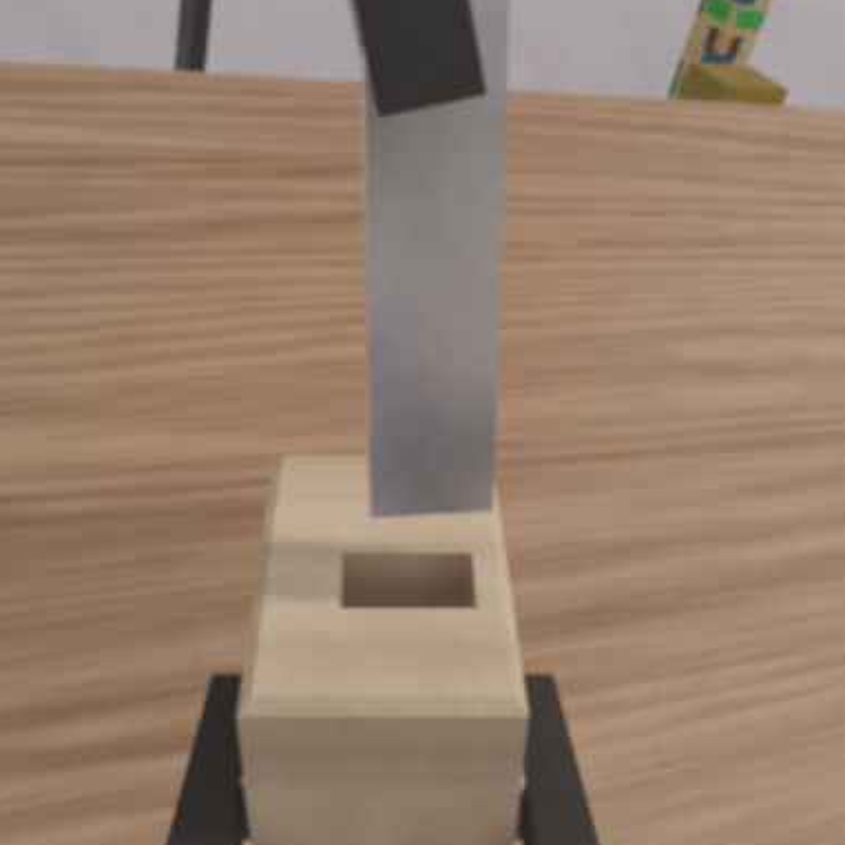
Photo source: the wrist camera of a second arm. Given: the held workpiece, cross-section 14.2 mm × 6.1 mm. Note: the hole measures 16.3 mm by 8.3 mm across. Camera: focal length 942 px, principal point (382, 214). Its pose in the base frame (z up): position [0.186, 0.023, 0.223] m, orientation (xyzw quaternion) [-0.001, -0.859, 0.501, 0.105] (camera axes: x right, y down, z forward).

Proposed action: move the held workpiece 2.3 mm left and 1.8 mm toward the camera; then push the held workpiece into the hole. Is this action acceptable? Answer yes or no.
No. Tilt the held workpiece's rear end 12° toward the camera, pivoting on its tip. Roll it 5° clockwise, as seen from its rear end. Then make that move, and slide it straight in.

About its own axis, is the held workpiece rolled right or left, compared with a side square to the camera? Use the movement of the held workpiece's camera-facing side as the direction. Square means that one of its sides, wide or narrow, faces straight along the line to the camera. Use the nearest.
right

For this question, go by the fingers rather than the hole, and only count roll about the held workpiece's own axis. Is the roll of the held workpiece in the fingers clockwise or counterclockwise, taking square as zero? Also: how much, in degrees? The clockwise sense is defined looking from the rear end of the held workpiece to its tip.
counterclockwise, 2°

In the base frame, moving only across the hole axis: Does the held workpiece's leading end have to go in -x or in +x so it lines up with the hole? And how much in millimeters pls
+x, 2.5 mm

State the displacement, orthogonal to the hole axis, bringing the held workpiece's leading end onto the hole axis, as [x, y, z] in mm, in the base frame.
[2.5, 1.4, -0.4]

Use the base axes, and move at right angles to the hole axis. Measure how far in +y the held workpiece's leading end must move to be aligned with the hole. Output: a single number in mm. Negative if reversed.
+1.4

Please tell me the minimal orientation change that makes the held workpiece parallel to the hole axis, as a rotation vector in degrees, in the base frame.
[-11, 1, 2]

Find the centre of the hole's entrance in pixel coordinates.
(407, 579)

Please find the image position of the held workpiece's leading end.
(428, 500)

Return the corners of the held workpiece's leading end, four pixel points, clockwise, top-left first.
(366, 489), (483, 482), (493, 512), (370, 519)

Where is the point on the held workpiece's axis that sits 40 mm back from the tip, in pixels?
(431, 171)

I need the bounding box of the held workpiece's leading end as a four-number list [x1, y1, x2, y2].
[366, 482, 493, 519]

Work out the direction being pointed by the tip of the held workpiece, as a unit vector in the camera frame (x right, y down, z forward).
[0.01, 0.96, 0.29]

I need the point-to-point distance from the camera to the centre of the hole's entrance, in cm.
12.3 cm

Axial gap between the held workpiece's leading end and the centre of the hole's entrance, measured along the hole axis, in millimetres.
11.4 mm

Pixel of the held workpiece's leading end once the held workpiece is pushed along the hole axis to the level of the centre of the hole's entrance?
(426, 568)

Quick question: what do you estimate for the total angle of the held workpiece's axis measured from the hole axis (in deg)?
12°
